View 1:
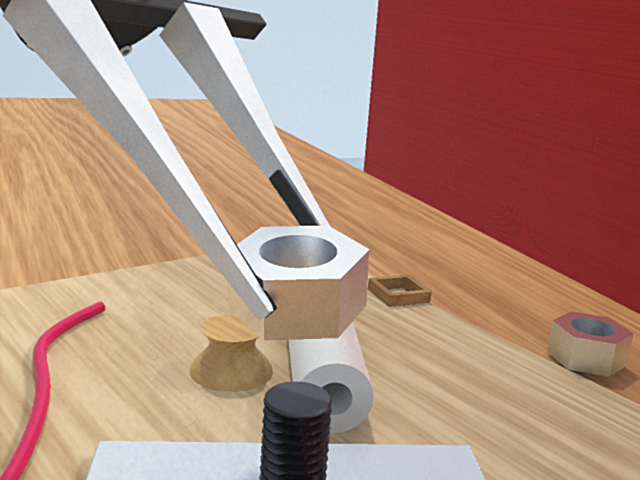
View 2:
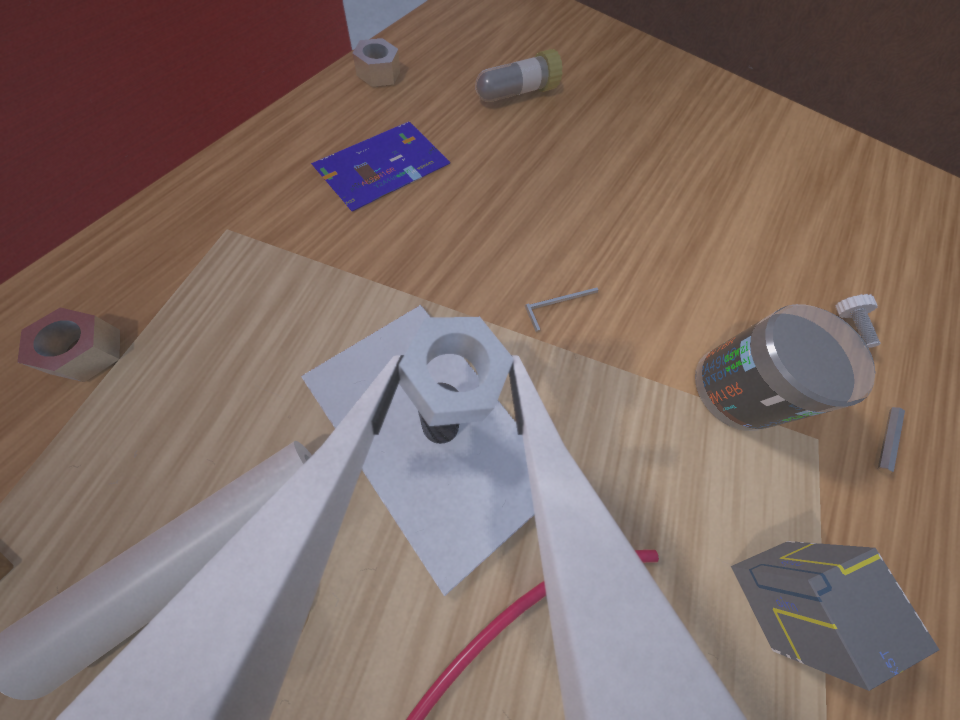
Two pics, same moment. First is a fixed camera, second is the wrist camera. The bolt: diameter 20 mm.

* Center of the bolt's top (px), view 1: (298, 396)
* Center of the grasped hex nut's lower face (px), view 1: (297, 308)
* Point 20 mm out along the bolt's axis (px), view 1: (302, 332)
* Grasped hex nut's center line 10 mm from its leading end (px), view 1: (298, 274)
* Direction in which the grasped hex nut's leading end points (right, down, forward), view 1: [-0.01, 0.91, 0.41]
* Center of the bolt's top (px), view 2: (440, 403)
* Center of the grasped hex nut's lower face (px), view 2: (451, 379)
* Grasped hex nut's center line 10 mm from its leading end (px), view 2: (455, 369)
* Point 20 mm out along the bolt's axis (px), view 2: (440, 388)
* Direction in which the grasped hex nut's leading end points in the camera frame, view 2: [-0.21, 0.39, 0.90]
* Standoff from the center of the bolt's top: 2.88 cm
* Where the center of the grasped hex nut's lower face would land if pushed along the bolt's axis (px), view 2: (449, 402)
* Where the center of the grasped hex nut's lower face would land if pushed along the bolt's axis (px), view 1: (291, 403)
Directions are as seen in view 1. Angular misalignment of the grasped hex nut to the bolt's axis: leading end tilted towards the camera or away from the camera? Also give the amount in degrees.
6° away
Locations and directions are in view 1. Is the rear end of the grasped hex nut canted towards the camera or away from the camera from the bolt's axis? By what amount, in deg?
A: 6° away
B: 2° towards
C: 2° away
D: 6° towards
D
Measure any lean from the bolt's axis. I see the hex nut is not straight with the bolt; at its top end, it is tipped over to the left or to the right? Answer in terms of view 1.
It is tipped to the left.
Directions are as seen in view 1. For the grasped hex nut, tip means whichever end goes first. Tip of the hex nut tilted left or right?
Right
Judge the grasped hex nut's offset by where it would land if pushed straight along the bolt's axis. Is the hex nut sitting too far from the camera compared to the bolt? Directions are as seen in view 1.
No
